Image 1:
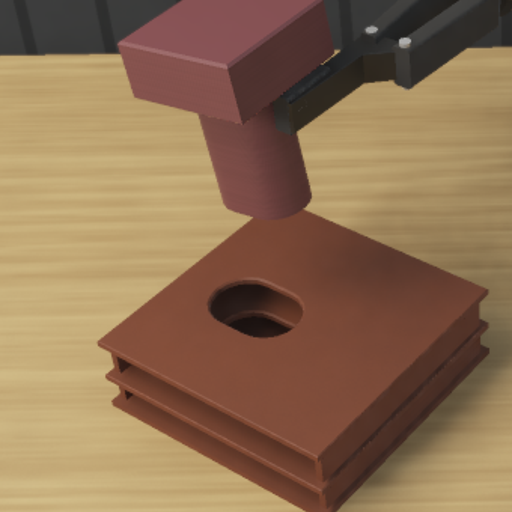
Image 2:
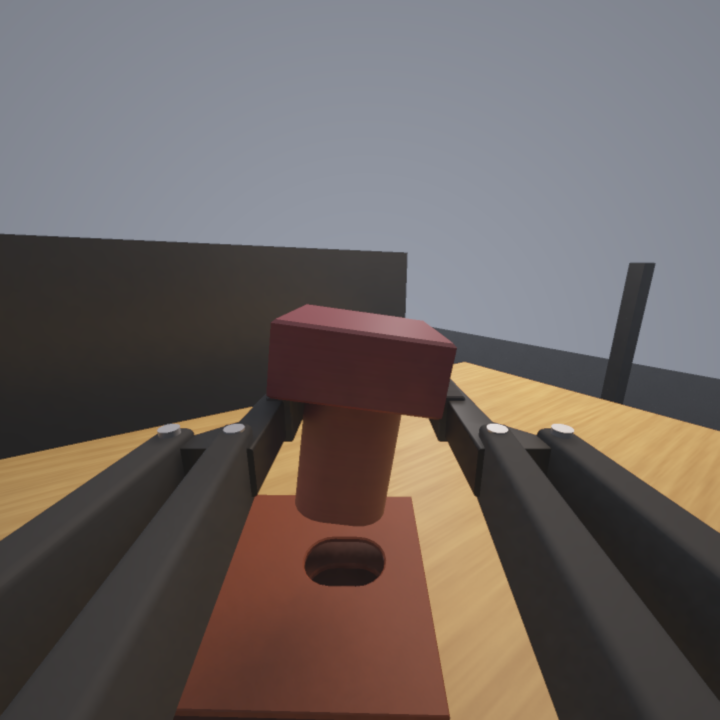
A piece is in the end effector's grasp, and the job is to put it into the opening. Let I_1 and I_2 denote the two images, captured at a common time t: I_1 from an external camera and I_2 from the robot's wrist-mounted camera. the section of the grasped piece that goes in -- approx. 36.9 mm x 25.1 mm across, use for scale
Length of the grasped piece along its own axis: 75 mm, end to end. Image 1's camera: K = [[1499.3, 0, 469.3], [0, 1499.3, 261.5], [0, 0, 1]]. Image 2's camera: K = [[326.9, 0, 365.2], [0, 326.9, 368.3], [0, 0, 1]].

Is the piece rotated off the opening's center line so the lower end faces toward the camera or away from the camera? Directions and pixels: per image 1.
toward

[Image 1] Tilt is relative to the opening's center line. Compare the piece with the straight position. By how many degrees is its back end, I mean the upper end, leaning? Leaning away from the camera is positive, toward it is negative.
+5°

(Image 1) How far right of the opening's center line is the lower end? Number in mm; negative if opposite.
+10

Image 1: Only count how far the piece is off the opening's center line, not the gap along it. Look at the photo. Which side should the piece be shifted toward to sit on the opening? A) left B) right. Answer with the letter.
A

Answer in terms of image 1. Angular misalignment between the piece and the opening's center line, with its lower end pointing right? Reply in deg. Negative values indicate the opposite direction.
+6

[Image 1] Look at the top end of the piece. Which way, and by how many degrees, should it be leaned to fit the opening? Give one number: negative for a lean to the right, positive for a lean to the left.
-6°

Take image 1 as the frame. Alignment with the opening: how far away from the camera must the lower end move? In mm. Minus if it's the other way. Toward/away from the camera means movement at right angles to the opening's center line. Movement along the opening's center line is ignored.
-10

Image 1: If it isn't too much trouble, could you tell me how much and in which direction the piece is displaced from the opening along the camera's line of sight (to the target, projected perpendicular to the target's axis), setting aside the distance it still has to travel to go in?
10 mm away from the camera

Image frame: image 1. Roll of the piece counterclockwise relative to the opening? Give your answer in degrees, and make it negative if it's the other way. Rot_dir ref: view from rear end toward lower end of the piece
+1
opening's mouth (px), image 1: (256,306)
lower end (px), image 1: (267,197)
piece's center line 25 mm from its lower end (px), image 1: (252,141)
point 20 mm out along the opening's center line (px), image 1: (250,267)
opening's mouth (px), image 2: (344,559)
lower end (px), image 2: (340,502)
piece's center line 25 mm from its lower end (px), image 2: (347,448)
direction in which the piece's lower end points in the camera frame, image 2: [-0.14, 0.95, 0.27]
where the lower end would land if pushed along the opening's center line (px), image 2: (342,586)
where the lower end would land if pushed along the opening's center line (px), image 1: (279,286)
